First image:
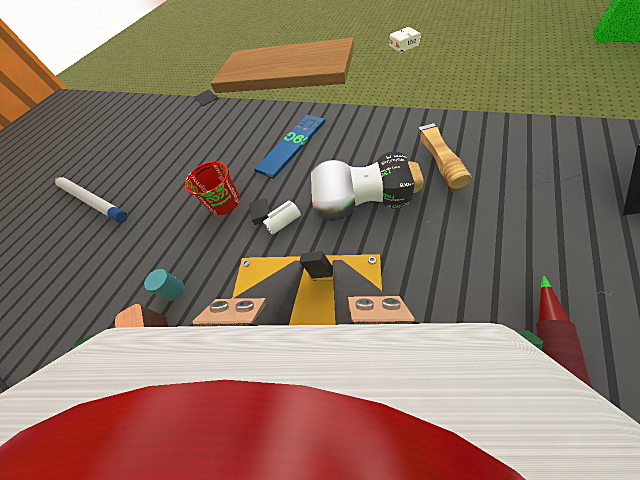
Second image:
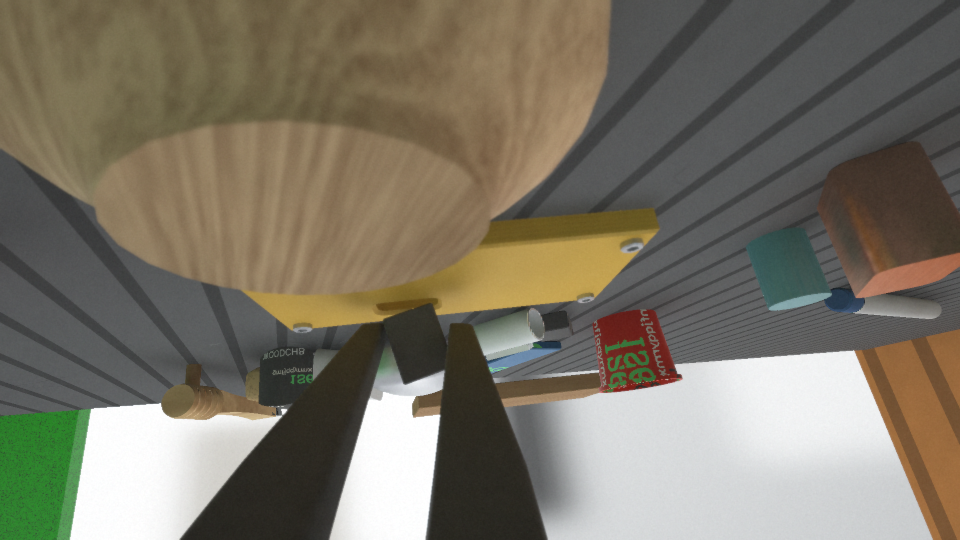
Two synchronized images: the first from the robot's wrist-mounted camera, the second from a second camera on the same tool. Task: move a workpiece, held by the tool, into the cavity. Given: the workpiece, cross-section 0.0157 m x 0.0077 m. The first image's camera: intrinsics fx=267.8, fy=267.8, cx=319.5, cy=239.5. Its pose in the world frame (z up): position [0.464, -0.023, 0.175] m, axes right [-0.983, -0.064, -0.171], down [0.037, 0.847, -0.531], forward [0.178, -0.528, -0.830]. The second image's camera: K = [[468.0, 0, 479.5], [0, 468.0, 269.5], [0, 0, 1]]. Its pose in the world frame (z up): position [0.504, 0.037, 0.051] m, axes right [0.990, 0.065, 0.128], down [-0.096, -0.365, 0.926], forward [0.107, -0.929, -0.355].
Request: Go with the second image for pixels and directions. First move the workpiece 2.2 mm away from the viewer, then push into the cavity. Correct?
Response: Not yet. Tilt the workpiece's rear end 14 degrees to the left and 8 degrees toward the viewer, pivoting on its leading end. Roll it 3 degrees anticlockwise, as seen from its rear end. Then make that move, and slide it straight in.
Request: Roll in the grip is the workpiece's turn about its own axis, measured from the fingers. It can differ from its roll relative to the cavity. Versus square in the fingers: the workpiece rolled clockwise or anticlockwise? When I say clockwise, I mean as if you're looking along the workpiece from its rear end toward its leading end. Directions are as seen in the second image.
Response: Clockwise
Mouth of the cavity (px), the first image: (323, 271)
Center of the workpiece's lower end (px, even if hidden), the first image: (322, 273)
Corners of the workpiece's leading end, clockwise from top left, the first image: (314, 270), (333, 268), (332, 276), (312, 278)
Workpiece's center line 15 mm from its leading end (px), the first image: (314, 260)
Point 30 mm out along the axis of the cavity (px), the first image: (315, 250)
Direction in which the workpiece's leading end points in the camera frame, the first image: [0.39, 0.62, 0.68]
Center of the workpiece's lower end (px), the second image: (407, 312)
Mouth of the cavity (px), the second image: (407, 307)
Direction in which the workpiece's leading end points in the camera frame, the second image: [-0.35, -0.92, 0.18]
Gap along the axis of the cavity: 2.4 mm
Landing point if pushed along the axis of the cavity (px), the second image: (406, 304)
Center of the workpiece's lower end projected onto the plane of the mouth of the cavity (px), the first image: (323, 274)
